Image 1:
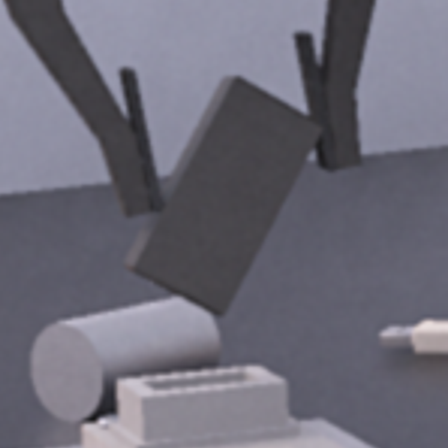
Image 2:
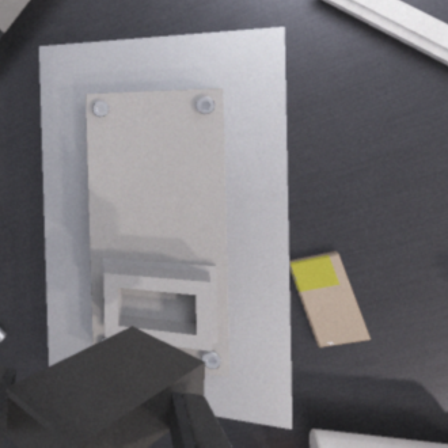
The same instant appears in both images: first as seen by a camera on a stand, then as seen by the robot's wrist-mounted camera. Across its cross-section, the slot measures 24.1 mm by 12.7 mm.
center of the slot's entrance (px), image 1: (201, 380)
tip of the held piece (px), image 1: (172, 292)
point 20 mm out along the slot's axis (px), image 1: (197, 291)
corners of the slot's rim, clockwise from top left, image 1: (140, 381), (245, 370), (262, 380), (155, 391)
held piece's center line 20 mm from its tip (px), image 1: (214, 213)
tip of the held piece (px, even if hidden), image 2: (167, 361)
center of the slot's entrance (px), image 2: (156, 310)
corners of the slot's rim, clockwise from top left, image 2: (117, 287), (196, 294), (197, 335), (118, 326)
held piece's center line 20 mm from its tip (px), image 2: (121, 389)
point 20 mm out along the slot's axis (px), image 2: (151, 339)
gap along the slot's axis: 19 mm
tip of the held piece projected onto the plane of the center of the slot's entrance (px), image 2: (170, 331)
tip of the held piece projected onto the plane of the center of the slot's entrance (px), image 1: (176, 378)

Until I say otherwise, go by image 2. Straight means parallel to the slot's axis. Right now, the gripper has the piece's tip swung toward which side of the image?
Right

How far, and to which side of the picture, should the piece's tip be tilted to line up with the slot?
31° to the left

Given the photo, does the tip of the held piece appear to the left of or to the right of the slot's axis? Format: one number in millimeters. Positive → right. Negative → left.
5

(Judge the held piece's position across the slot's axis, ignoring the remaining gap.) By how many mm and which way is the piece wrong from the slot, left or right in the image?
5 mm right

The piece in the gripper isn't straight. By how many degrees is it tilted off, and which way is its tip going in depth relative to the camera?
6°, tip toward the camera

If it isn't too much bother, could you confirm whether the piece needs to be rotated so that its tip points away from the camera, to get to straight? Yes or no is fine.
Yes

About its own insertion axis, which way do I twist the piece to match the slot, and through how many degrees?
Counterclockwise, through 4 degrees.

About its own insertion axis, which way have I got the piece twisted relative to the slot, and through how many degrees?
Clockwise, through 4 degrees.

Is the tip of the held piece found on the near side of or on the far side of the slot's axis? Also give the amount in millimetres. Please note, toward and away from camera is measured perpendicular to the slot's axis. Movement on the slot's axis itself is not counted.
6 mm to the far side

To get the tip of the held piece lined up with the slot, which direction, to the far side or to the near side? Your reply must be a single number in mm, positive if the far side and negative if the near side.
-6

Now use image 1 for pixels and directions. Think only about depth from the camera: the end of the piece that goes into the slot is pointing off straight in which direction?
Toward the camera

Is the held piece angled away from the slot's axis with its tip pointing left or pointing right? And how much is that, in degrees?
30° left

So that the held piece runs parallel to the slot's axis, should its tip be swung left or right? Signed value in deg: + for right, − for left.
30
